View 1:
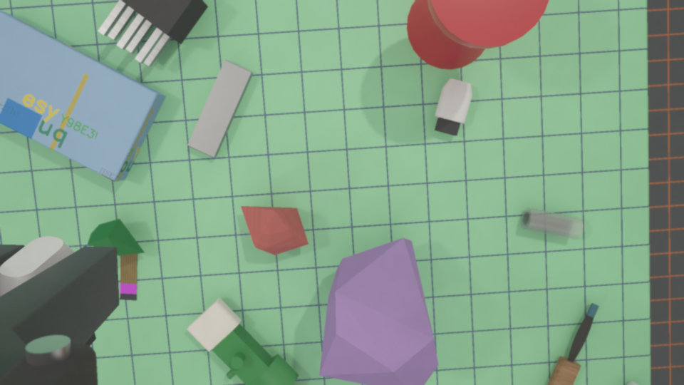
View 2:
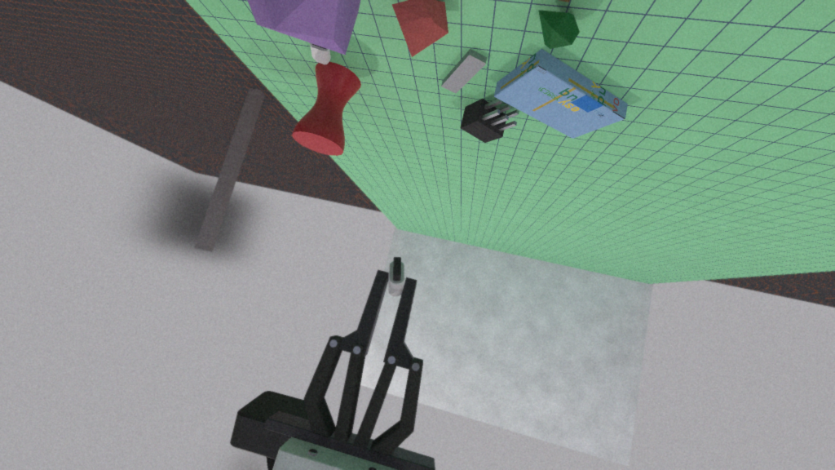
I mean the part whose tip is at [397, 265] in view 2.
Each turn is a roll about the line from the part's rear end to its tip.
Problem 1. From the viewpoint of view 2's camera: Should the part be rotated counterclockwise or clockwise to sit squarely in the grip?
clockwise
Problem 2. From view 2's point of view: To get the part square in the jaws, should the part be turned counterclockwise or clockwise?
clockwise
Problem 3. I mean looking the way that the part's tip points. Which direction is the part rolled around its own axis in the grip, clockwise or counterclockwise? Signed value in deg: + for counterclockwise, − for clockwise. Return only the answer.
-16.0
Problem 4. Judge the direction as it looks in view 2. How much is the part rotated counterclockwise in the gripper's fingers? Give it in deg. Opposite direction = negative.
+16.0
